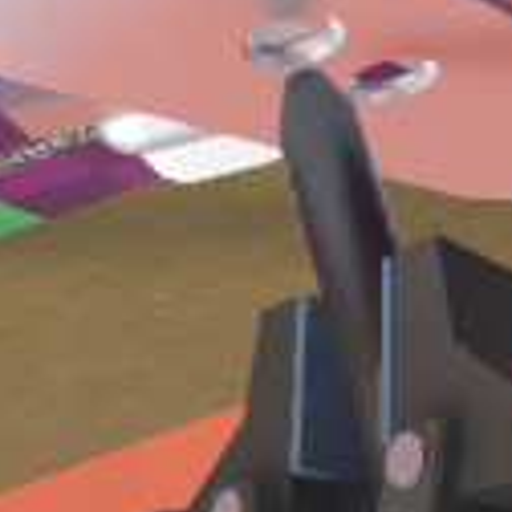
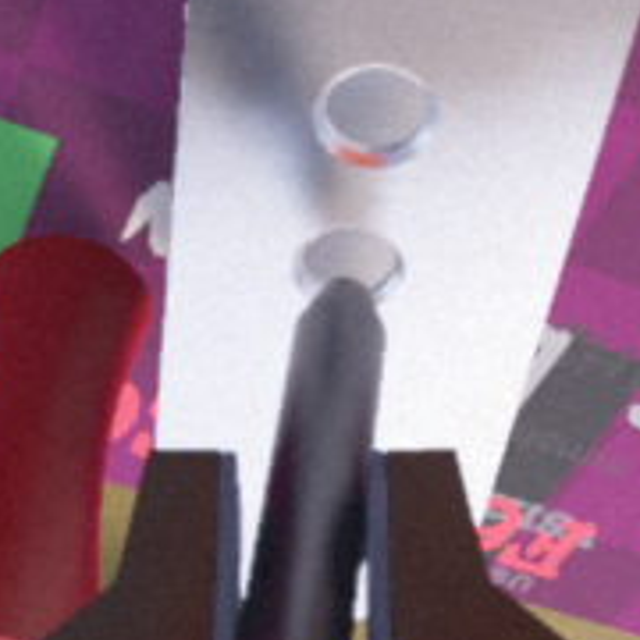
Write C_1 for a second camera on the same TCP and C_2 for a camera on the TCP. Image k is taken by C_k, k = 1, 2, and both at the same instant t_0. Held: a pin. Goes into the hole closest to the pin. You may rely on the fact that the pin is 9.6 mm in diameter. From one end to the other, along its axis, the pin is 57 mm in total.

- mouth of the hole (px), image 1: (293, 42)
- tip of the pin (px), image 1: (305, 80)
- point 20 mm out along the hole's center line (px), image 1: (327, 201)
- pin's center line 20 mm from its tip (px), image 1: (350, 236)
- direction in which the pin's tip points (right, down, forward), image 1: [-0.29, -0.87, 0.40]
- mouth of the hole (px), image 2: (348, 270)
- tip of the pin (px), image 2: (346, 296)
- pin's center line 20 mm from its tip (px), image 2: (324, 438)
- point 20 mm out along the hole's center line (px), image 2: (346, 404)
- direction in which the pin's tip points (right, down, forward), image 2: [0.09, -0.67, 0.73]
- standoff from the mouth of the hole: 4.9 mm
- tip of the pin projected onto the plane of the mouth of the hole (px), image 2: (346, 266)
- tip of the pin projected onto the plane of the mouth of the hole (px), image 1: (297, 43)

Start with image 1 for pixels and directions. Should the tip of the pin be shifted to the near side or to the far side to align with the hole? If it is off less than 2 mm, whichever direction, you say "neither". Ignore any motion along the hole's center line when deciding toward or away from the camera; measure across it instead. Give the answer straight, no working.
neither

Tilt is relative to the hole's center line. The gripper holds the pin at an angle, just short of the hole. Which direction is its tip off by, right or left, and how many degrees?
Left, 3 degrees

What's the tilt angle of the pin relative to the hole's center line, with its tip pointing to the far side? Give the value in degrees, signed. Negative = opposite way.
4

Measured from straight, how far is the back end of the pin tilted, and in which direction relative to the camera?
4°, toward the camera

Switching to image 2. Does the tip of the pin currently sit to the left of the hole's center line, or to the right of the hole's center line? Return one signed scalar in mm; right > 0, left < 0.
-0.2
